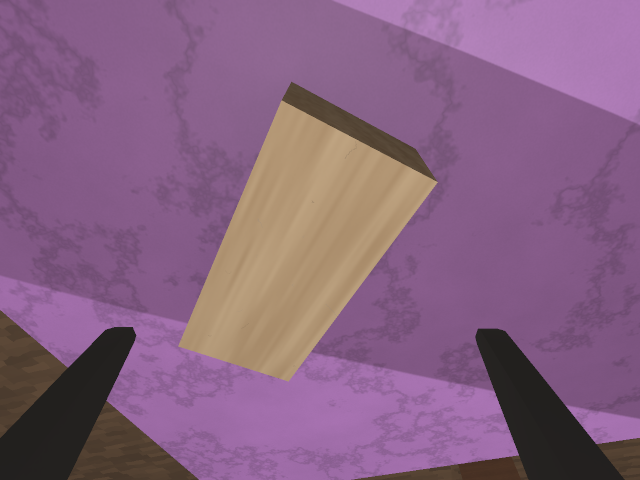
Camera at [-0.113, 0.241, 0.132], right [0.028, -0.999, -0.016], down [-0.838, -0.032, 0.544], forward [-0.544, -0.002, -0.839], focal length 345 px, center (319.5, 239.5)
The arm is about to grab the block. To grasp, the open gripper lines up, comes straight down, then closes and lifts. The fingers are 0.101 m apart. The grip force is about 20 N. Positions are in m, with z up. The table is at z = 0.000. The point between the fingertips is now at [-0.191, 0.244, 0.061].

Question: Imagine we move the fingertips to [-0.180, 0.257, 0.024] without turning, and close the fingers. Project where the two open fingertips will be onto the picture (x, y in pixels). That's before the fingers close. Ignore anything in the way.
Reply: [137, 231] and [412, 231]

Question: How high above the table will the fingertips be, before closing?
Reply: 0.024 m

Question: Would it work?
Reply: Yes
